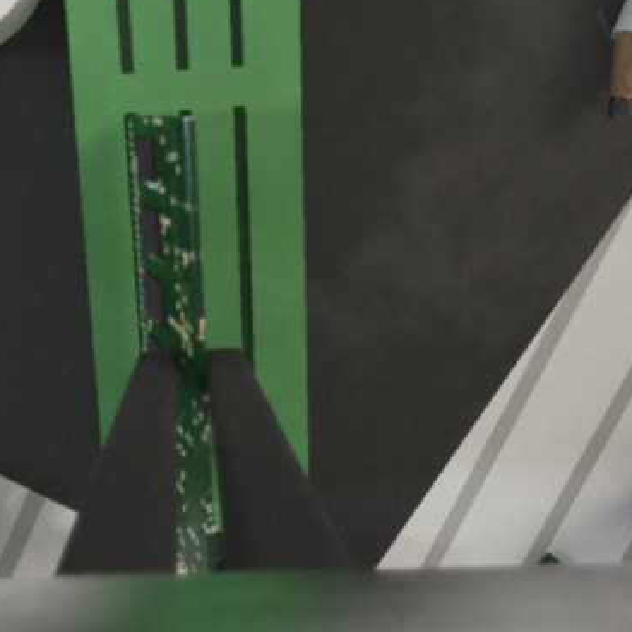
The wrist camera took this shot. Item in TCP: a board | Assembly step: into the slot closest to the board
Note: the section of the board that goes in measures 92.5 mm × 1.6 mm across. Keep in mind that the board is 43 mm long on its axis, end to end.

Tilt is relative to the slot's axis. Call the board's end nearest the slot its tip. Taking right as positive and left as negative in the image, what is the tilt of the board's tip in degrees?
-9°
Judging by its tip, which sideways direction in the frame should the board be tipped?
Right
